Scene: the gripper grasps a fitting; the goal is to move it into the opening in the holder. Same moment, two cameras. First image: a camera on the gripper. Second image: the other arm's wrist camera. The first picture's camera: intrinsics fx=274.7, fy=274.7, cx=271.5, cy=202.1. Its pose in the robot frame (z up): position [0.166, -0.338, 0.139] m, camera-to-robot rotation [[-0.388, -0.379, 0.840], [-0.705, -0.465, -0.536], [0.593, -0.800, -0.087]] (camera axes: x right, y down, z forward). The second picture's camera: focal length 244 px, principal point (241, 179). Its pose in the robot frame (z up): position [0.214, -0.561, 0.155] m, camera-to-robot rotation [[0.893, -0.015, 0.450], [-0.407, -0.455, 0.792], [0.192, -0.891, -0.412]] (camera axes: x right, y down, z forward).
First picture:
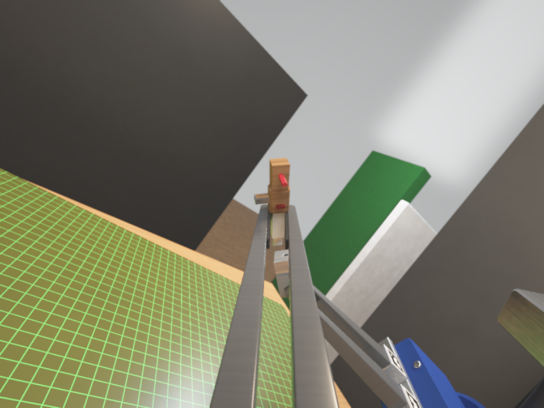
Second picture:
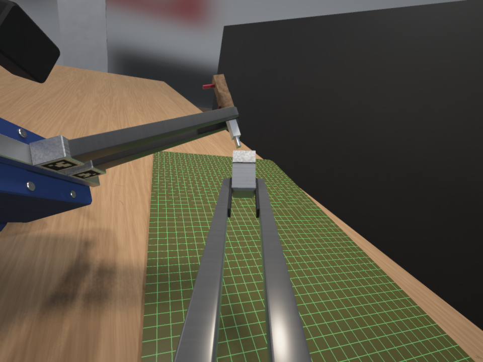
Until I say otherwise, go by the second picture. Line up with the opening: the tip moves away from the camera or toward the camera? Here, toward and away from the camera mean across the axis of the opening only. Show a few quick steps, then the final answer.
The second picture: tip at (239, 147), opening at (244, 156)
The first picture: tip at (277, 244), opening at (287, 254)
Let g be the gap along the axis, d the offset away from the second picture's camera, and s the offset to the right in the second picture
s ≈ -3.1 mm
In the second picture it looks 5.8 mm out along the axis: 0.89 g - 0.46 d - 0.01 s = 5.8
In the first picture it looks -4.5 mm across the axis (right is positive): -1.0 d + 0.08 s = -4.5
Solving: g = 8.7 mm, d = 4.3 mm
So: Toward
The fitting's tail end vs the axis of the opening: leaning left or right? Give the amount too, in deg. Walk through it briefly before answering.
Tip at (239, 147)
30 mm back along its center line: (225, 104)
If it were straight, that would be at (239, 107)
The difference has a component of 13.9 px left
At about 1.52 px/mm, that's 13.9 / 1.52 = 9.1 mm
Its tail end leans asin(9.1 / 30) = 18° that way, so its tip points right
So: Left, 18°
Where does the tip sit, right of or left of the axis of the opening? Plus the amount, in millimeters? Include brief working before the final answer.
Tip at (239, 147), opening at (244, 156)
Gap along the axis ≈ 8.7 mm
Pushed straight in, it lands at (238, 159)
Its miss has a component of 5.1 px left
Scale that way ≈ 1.66 px/mm
Offset = 5.1 / 1.66 = 3.1 mm
So: Left, 3.1 mm
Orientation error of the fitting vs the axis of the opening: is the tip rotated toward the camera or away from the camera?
Away
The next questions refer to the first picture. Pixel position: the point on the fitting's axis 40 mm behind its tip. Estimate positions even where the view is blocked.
(279, 179)
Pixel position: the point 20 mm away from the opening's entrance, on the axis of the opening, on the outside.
(281, 221)
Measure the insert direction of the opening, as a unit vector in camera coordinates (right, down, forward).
[0.18, 0.94, 0.28]
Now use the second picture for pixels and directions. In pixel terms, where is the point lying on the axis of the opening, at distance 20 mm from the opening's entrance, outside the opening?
(244, 127)
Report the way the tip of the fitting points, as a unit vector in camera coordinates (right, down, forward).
[0.29, 0.94, -0.17]
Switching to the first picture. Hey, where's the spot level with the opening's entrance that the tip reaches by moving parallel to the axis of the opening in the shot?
(279, 258)
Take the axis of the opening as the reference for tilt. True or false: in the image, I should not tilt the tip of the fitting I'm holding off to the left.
True
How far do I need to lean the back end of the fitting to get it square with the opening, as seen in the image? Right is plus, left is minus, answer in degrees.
-9°
